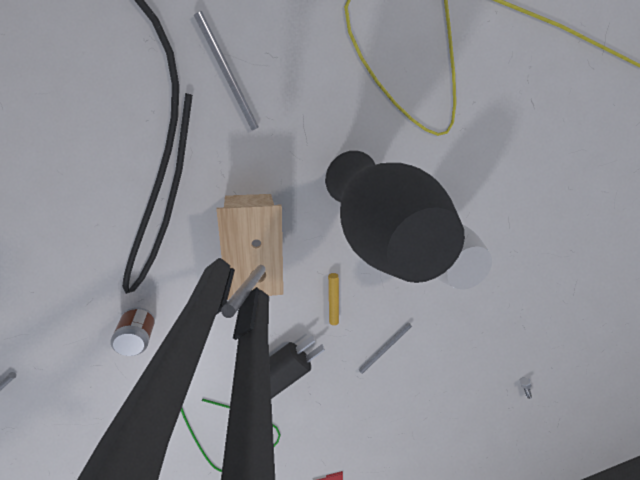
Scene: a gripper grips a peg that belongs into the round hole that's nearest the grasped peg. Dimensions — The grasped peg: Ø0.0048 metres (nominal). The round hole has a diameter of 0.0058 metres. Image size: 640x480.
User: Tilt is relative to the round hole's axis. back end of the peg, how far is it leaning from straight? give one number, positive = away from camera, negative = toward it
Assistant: -17.8°
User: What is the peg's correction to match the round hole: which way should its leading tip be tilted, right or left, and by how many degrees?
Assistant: Left, 12.0 degrees
